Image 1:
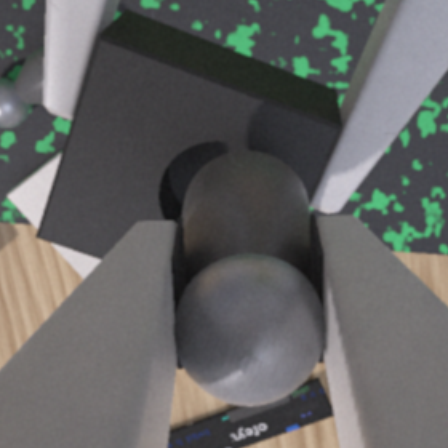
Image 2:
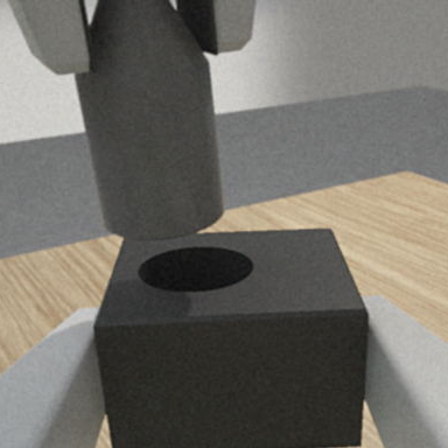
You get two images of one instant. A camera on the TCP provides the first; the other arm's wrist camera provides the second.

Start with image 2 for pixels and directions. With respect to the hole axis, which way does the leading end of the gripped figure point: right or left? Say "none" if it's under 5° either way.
none
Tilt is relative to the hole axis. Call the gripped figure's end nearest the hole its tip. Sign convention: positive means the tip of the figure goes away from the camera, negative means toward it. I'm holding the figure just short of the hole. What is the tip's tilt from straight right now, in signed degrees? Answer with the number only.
2
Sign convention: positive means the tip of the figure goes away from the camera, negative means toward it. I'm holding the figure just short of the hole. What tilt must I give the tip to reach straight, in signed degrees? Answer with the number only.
-2
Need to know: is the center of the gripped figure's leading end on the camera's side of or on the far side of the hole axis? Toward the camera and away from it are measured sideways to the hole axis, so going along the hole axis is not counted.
camera's side
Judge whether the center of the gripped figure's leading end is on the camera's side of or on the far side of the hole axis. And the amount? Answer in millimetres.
3.8 mm to the camera's side
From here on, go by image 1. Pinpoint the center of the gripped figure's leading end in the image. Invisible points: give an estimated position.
(246, 209)
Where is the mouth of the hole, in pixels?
(218, 198)
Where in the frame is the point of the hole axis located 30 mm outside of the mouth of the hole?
(202, 265)
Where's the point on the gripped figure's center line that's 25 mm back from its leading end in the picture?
(248, 267)
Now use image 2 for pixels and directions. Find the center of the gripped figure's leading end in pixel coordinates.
(165, 217)
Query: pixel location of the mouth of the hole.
(196, 267)
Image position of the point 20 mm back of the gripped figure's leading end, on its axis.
(147, 102)
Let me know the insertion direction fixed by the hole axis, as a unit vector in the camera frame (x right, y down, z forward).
[0.01, 0.89, 0.46]
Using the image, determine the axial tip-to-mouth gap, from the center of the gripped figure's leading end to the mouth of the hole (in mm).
11.8
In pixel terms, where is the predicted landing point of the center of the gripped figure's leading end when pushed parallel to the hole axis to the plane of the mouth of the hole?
(170, 277)
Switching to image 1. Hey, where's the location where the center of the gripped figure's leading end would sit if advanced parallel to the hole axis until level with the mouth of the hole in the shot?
(249, 186)
